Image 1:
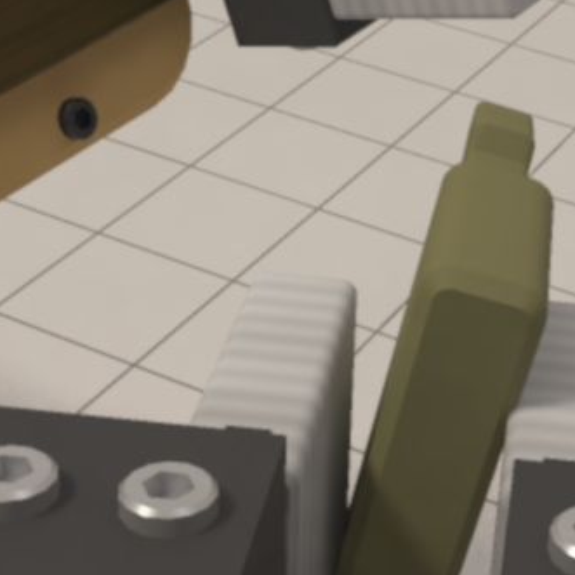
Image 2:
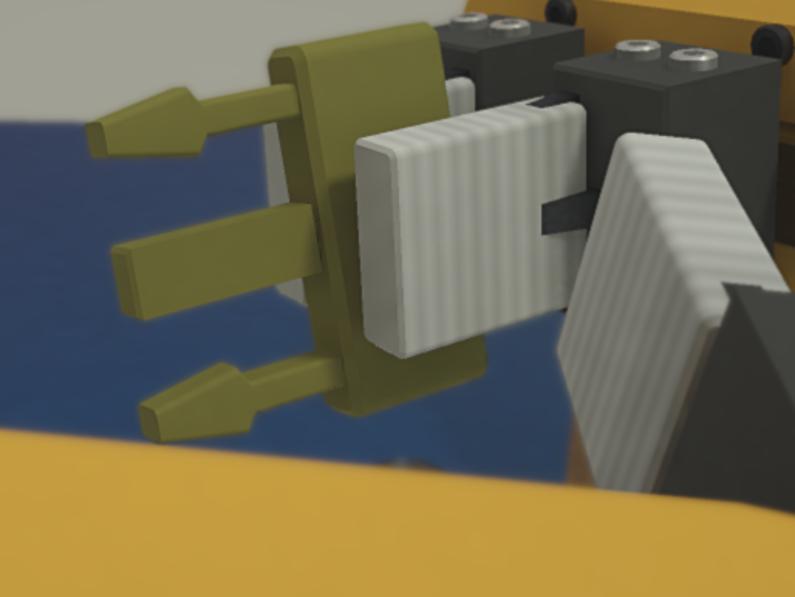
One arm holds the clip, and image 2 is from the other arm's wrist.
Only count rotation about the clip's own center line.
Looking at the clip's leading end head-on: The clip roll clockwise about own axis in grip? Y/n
no
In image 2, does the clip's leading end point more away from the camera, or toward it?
toward
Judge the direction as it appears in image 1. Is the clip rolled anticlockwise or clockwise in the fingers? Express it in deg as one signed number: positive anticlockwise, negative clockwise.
-11.0
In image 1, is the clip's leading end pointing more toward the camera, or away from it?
away
